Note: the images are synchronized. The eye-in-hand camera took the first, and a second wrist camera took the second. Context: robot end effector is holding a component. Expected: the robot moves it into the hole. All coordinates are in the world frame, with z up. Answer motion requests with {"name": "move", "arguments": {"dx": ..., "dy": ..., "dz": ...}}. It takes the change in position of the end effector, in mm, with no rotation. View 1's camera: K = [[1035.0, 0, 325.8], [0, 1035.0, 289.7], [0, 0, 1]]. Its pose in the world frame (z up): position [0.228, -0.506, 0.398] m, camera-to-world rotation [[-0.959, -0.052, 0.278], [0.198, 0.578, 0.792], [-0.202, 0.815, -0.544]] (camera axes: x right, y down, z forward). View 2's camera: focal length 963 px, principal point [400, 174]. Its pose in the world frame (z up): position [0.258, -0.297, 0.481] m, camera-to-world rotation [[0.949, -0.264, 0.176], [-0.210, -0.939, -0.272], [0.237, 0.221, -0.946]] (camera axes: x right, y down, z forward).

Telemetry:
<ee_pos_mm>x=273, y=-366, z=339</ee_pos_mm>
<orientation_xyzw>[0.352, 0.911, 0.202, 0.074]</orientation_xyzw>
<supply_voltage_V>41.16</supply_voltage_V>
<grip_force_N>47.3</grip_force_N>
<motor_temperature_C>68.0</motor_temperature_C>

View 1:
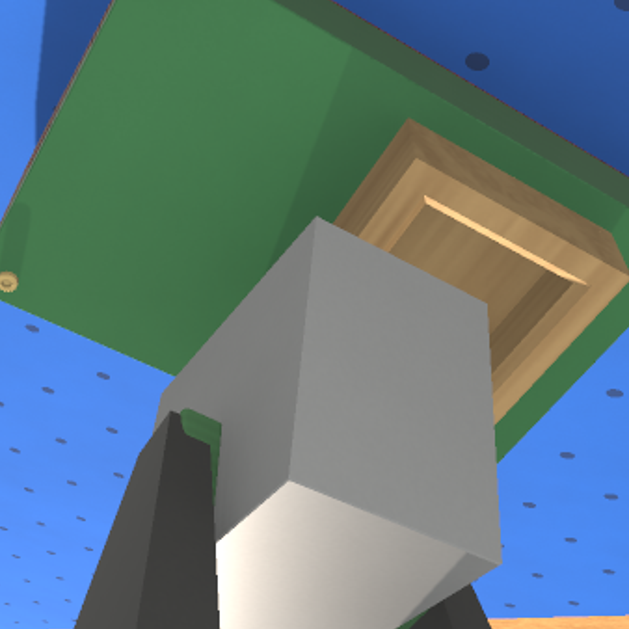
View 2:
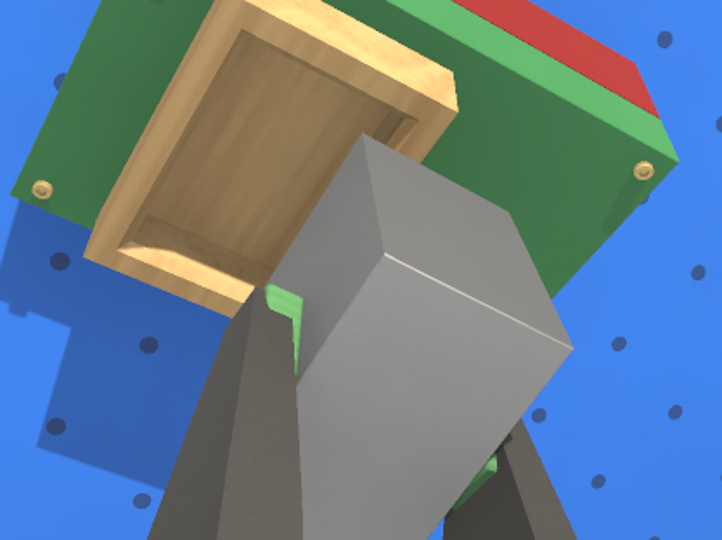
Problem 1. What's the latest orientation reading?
[0.352, 0.911, 0.202, 0.074]
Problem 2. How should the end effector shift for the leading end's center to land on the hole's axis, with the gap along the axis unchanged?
{"name": "move", "arguments": {"dx": -17, "dy": 15, "dz": 0}}
